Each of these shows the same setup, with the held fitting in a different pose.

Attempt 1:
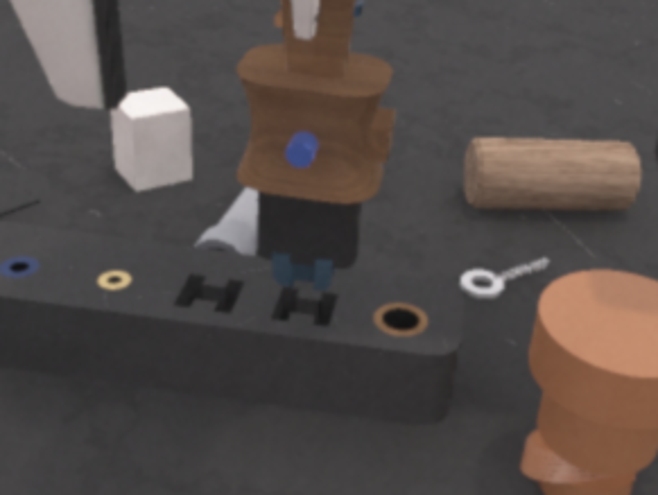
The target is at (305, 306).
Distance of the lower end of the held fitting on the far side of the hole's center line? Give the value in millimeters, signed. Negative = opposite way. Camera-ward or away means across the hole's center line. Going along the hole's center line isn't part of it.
0.0
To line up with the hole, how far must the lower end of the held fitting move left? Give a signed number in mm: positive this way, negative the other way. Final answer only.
0.0
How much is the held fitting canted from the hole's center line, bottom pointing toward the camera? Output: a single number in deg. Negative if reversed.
0

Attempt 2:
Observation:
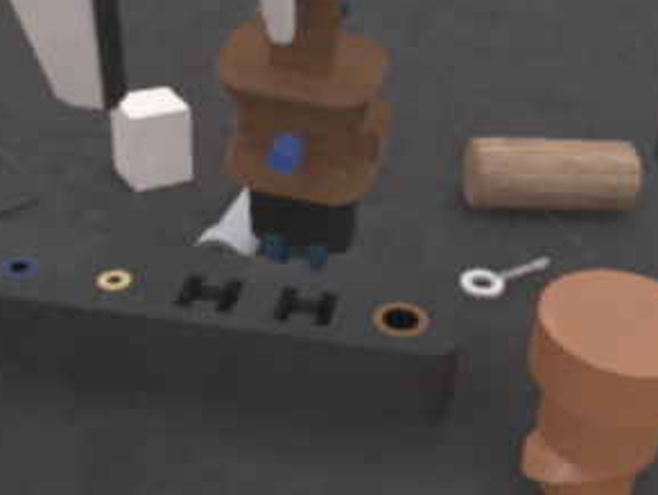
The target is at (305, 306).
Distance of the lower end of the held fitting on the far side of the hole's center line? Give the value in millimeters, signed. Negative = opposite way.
-3.9
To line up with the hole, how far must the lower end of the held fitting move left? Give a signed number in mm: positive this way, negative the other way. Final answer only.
-1.4
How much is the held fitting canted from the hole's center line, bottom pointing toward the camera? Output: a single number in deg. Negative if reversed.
-14

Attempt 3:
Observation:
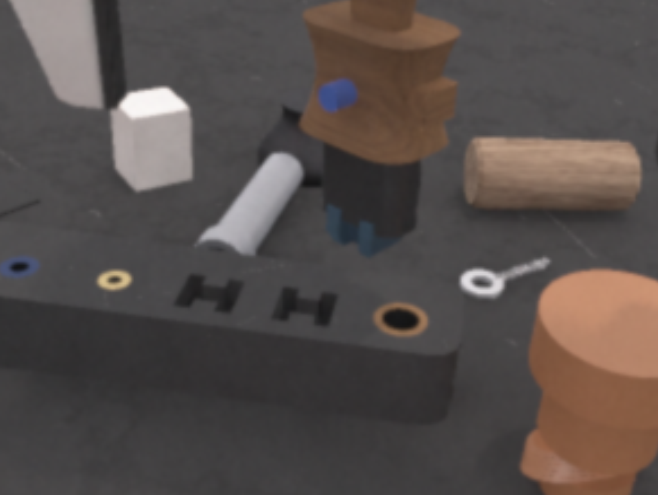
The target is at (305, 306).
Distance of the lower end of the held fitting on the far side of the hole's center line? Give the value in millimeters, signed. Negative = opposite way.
+0.2
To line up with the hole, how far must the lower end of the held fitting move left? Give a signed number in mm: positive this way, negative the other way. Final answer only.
+17.2
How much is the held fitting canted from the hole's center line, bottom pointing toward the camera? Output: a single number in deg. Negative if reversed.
+2

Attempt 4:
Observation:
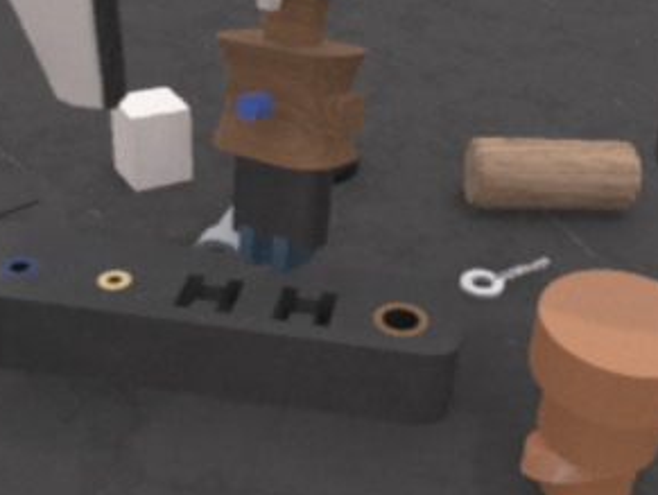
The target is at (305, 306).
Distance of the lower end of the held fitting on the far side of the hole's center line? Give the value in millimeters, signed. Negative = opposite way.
+3.9
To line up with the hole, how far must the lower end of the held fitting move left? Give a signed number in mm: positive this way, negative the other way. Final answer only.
-8.8
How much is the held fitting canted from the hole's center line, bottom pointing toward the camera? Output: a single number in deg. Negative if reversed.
+12

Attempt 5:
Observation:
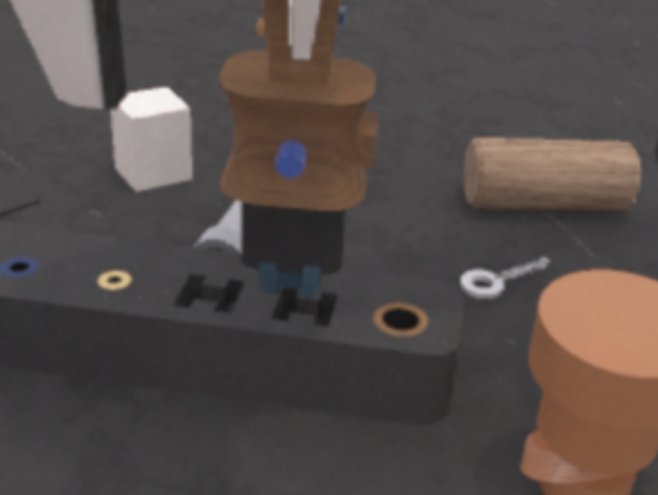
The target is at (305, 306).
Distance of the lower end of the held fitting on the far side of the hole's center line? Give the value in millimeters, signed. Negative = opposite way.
-2.4
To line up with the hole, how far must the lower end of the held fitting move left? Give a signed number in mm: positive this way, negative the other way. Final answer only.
-4.5
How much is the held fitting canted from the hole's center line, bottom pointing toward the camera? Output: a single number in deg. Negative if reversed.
-1

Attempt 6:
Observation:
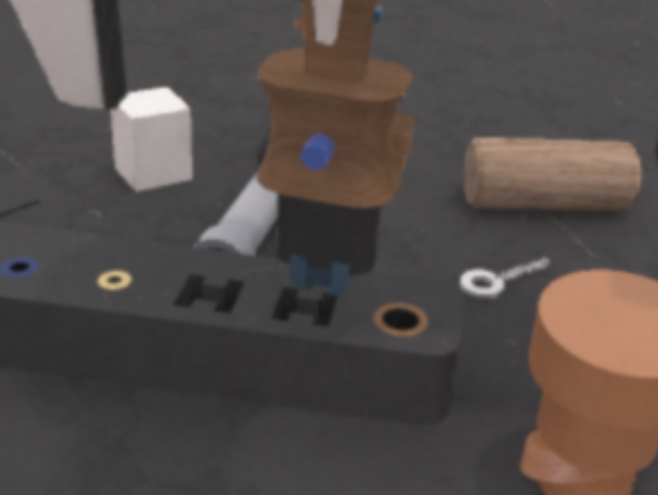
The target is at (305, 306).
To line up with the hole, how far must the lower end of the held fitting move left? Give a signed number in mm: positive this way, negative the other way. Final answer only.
+5.6
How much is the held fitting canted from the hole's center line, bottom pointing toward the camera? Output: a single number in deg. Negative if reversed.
+1

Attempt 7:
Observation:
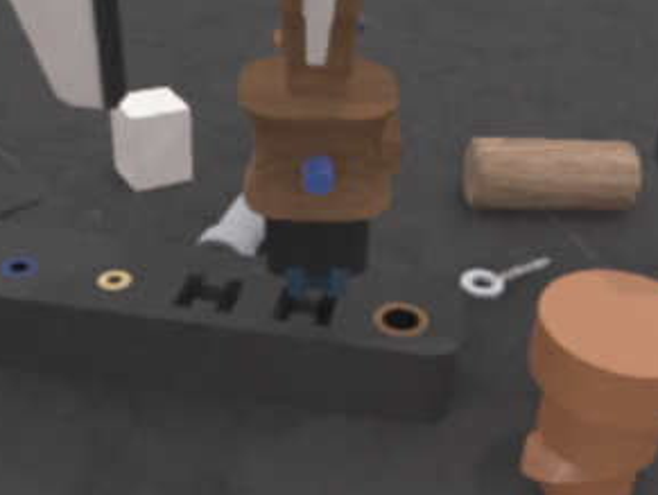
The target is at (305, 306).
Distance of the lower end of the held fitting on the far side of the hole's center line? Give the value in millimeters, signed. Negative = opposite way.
-4.8
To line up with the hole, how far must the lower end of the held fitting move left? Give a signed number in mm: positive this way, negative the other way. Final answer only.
+3.1
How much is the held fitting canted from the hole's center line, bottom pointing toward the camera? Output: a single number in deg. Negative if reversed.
-7

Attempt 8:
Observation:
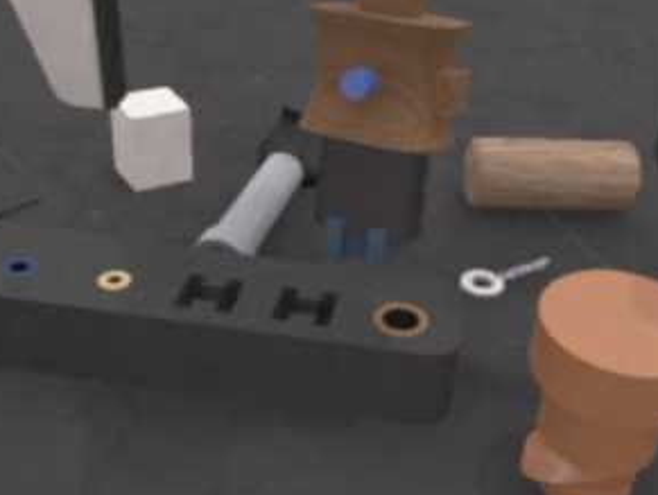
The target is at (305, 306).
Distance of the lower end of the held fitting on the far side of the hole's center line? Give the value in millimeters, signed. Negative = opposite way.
-16.6
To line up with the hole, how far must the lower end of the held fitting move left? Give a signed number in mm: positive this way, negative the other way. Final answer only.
+16.2
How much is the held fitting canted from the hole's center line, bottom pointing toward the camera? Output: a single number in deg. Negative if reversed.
+13
